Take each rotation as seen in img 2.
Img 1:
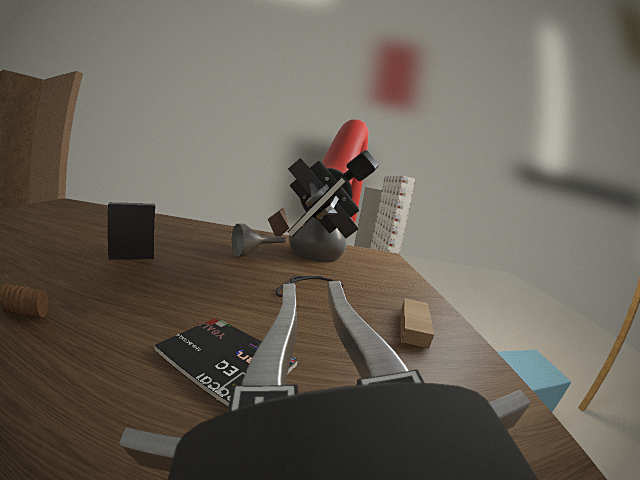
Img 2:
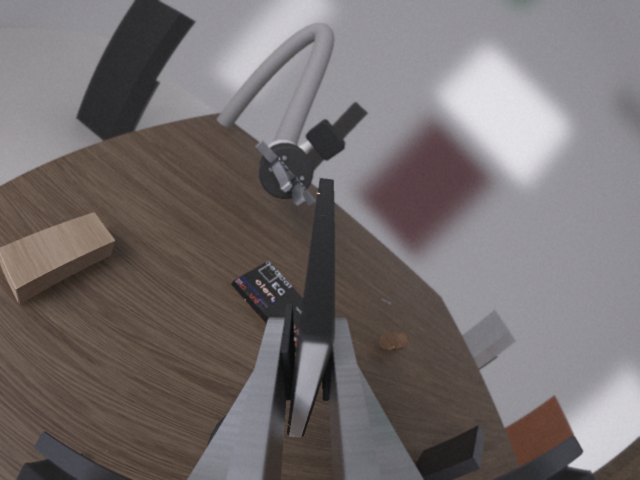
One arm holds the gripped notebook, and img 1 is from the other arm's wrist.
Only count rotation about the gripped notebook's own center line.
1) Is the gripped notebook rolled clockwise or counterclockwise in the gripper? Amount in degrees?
6° clockwise
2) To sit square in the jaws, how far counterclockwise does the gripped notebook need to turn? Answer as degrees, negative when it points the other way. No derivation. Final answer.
6
